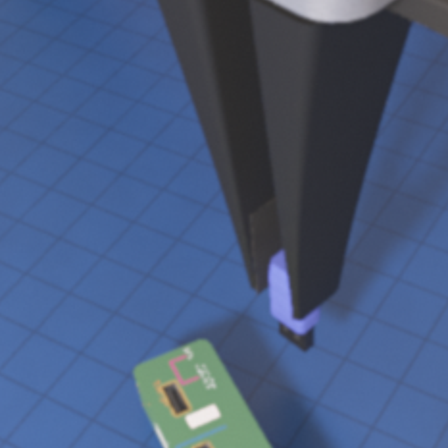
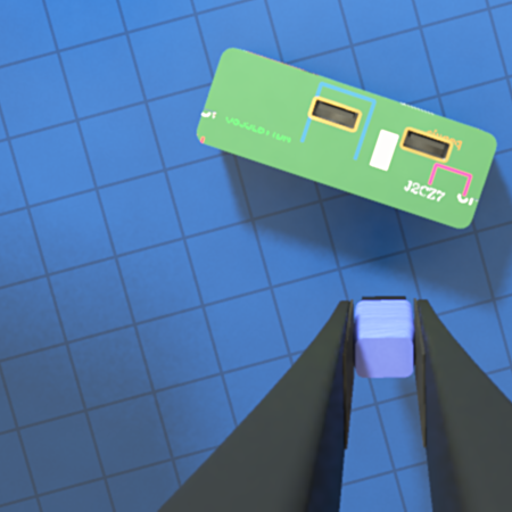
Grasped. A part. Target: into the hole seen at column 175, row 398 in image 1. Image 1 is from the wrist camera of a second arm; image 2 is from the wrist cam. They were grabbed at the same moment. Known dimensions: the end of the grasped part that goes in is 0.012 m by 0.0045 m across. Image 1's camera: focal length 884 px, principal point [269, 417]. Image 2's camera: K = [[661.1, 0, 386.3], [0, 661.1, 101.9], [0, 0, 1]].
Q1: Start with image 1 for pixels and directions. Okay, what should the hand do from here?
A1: Turn the part 19.4° clockwise, as seen from its back end. Shift the part 41.3 mm left and 17.4 mm toward the camera. Then slide it straight in.

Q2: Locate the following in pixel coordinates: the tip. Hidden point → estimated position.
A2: [296, 339]

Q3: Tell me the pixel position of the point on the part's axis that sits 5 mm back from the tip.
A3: [296, 330]

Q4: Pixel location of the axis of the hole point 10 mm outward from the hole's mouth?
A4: [171, 379]

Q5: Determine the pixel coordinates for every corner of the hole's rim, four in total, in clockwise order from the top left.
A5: [161, 387], [174, 381], [189, 409], [176, 415]

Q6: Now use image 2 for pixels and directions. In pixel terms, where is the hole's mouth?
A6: [426, 144]

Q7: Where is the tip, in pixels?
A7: [383, 303]

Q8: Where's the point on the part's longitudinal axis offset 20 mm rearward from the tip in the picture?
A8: [384, 330]

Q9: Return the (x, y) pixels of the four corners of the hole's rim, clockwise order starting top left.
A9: [407, 129], [450, 143], [445, 160], [402, 146]

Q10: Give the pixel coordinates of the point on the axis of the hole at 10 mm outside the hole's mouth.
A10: [429, 148]

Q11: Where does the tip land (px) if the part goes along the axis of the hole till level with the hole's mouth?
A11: [383, 303]

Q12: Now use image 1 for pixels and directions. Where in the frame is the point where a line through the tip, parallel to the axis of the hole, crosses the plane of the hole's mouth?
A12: [296, 340]

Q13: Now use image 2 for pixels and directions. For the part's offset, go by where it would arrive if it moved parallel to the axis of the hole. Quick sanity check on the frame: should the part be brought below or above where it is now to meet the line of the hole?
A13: Above

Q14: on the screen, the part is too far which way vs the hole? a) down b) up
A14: a
